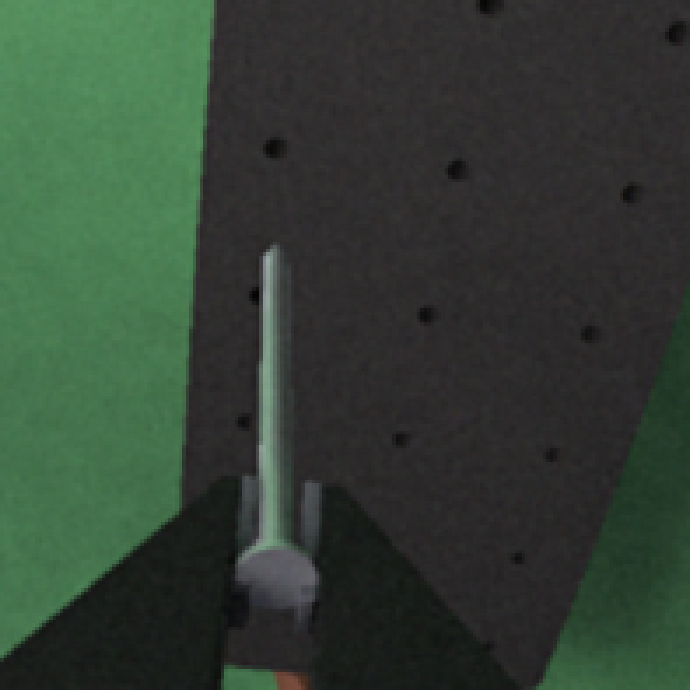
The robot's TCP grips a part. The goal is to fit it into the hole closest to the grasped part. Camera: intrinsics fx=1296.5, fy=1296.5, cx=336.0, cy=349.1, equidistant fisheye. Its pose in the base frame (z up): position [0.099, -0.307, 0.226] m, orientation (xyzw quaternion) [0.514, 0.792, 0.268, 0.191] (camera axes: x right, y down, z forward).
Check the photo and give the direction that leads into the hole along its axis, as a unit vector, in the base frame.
[0.00, 0.00, -1.00]
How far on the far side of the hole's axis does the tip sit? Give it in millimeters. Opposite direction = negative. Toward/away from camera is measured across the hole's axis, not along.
0
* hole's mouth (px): [276, 148]
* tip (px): [277, 244]
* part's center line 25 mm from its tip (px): [276, 330]
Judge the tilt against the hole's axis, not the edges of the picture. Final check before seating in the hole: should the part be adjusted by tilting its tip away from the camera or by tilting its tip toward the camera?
It should be adjusted by tilting its tip 8° toward the camera.
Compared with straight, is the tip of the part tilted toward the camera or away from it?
The tip is tilted 8° away from the camera.
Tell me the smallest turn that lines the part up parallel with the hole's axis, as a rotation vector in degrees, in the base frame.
[0, 9, 0]
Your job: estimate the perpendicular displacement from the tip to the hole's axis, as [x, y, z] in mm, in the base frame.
[0.4, -1.9, 0.0]
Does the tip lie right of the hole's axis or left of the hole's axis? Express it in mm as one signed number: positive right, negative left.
2
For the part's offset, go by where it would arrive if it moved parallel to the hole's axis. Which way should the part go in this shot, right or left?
It should go left.
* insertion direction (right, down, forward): [0.03, -0.62, 0.78]
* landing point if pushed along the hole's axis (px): [288, 150]
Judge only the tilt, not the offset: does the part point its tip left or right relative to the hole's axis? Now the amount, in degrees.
3° left
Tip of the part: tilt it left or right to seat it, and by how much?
Right by 3°
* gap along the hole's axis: 27 mm
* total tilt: 9°
